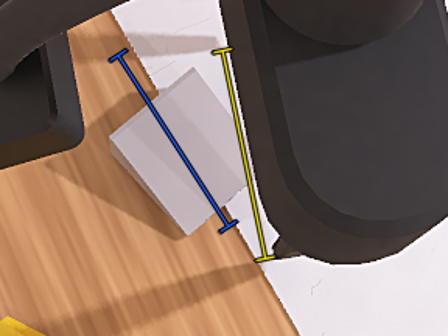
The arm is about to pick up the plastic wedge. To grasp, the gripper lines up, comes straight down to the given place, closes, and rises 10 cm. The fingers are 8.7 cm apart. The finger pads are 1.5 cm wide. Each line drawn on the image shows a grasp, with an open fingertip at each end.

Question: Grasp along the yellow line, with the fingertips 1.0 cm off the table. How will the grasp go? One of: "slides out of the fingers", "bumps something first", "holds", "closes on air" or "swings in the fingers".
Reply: slides out of the fingers
